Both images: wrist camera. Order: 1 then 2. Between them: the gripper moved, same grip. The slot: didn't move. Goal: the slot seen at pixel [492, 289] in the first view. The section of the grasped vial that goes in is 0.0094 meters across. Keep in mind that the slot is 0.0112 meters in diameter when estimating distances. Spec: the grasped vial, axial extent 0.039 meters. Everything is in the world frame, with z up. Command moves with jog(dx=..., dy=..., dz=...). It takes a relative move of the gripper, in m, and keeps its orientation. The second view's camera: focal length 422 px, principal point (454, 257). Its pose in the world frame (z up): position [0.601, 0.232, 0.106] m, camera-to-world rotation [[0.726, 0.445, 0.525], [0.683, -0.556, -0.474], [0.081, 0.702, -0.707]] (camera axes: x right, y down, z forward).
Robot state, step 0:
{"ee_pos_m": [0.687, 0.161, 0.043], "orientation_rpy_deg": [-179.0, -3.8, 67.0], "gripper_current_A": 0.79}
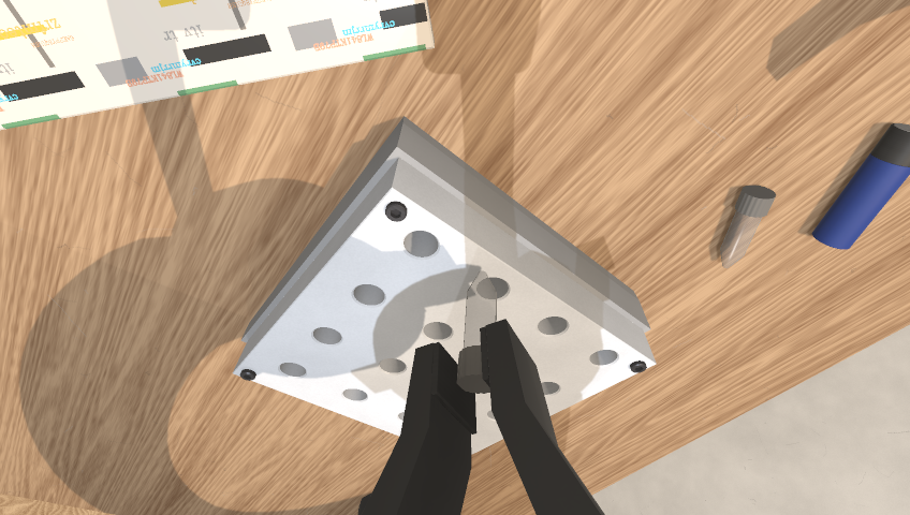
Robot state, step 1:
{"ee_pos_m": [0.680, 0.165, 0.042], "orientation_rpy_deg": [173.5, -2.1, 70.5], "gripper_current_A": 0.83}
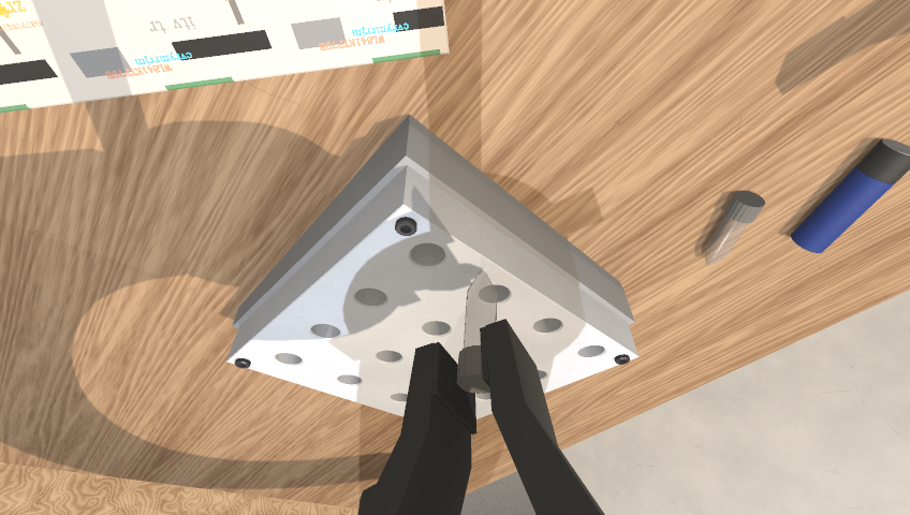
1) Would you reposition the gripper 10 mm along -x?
jog(dx=-0.010, dy=0.000, dz=0.000)
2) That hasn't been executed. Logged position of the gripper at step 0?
[0.687, 0.161, 0.043]
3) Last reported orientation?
[173.5, -2.1, 70.5]
